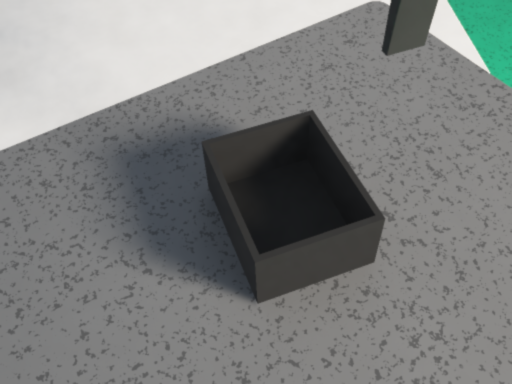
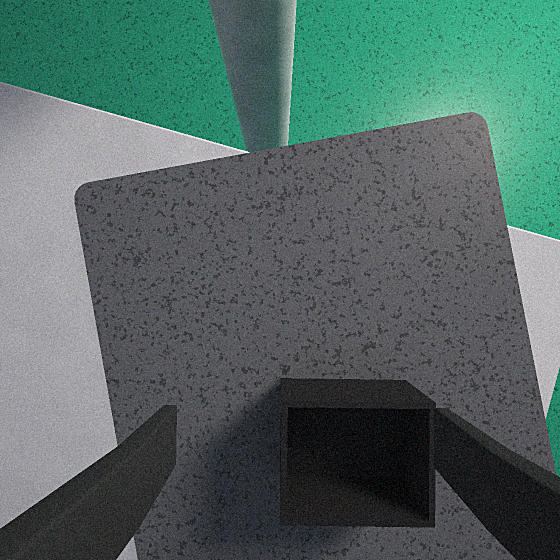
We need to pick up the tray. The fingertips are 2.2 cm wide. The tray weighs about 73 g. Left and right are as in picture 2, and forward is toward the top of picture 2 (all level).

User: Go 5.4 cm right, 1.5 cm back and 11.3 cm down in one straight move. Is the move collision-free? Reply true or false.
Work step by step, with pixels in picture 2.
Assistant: Path of the gripper's tip: (305, 436) to (365, 379)
Height above the table: 12.8 cm to 1.4 cm
After 9.2 cm, a finger hits the tray at (429, 405).
Answer: false
